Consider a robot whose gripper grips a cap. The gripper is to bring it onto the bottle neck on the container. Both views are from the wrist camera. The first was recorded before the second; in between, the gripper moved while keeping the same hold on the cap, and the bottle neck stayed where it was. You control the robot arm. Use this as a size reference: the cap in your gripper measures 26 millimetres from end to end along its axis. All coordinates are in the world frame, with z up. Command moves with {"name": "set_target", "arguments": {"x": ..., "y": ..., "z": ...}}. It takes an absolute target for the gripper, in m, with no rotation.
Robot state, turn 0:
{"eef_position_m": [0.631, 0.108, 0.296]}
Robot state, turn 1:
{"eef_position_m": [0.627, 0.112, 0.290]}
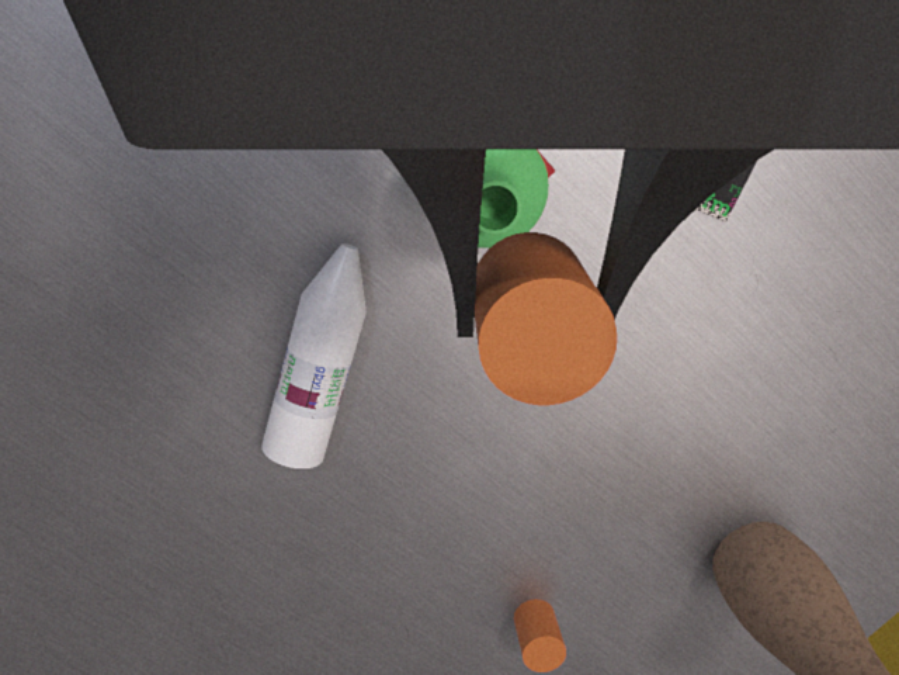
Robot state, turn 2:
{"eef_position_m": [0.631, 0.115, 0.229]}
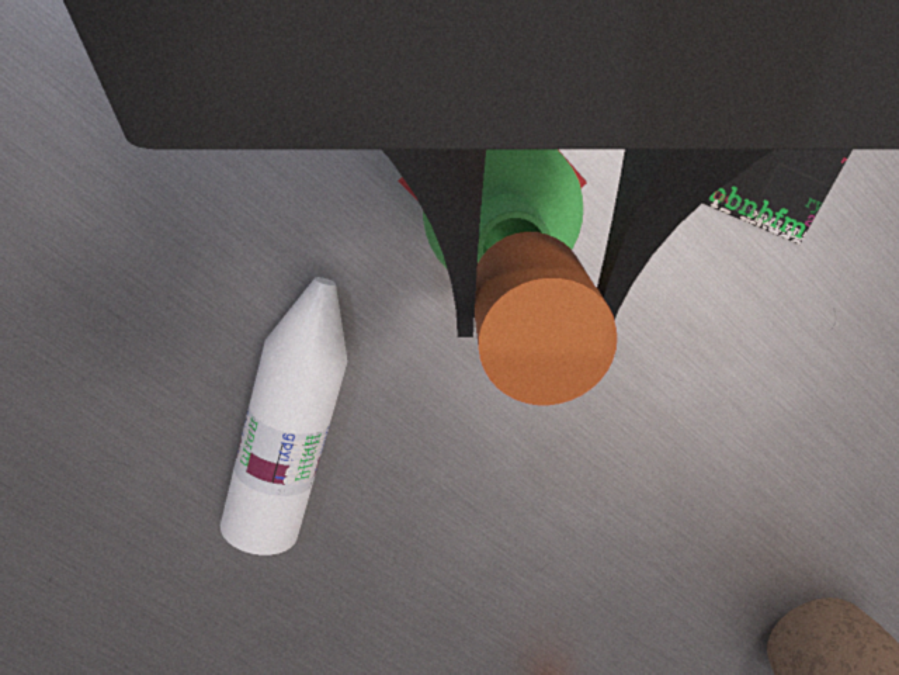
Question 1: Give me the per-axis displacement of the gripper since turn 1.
[0.004, 0.003, -0.061]

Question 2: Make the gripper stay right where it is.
{"name": "set_target", "arguments": {"x": 0.631, "y": 0.115, "z": 0.229}}
